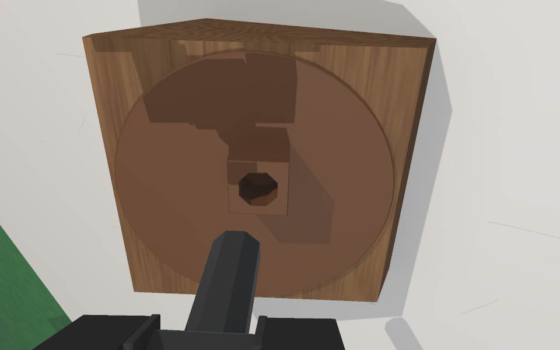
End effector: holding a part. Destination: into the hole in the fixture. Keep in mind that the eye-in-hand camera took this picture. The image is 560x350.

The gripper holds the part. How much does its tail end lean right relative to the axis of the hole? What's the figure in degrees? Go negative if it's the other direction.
-1.3

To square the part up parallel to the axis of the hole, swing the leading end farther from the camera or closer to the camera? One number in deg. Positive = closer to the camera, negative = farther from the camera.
-2.9

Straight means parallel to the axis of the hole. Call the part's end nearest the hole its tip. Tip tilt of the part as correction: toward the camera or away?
As correction, the tip should be tilted 2.9° away from the camera.

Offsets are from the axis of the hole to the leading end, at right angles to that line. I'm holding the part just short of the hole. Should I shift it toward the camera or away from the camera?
I should shift it toward the camera.
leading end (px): (237, 249)
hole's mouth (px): (258, 189)
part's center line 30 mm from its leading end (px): (215, 342)
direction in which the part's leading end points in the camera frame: [0.06, -0.51, 0.86]
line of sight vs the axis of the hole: 30.4°
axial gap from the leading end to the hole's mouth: 29.9 mm
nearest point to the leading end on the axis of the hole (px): (249, 242)
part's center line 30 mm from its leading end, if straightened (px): (218, 338)
